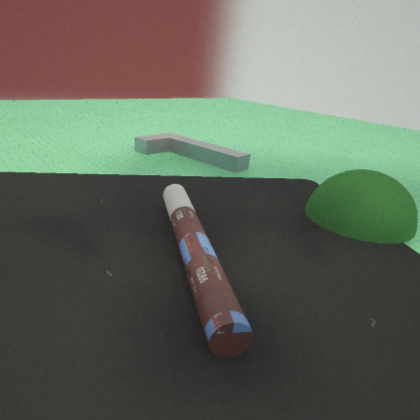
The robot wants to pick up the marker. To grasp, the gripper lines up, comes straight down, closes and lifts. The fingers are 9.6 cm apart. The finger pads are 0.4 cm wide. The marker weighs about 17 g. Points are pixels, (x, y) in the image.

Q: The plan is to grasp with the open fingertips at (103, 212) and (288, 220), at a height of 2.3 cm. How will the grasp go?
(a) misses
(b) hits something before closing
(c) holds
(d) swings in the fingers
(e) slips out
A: a
